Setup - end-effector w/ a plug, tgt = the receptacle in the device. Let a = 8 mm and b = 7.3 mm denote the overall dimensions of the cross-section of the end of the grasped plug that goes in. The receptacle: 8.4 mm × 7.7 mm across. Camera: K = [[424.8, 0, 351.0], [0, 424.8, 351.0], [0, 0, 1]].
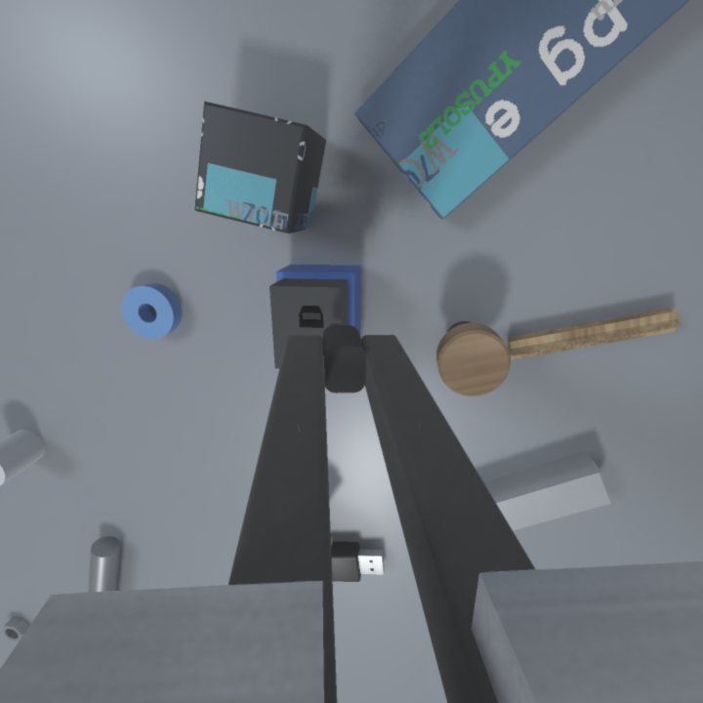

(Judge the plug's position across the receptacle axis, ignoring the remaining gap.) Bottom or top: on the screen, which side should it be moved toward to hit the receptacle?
top

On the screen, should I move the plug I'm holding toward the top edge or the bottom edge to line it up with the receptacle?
top

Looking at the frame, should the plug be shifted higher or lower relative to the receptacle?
Higher

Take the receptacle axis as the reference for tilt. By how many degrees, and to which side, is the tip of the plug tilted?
12° to the left

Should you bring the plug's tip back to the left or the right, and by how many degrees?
The right, 12°

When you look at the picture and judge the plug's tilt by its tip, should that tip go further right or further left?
The tip should go further right.

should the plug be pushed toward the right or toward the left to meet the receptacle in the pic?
toward the left

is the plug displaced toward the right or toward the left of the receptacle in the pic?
toward the right
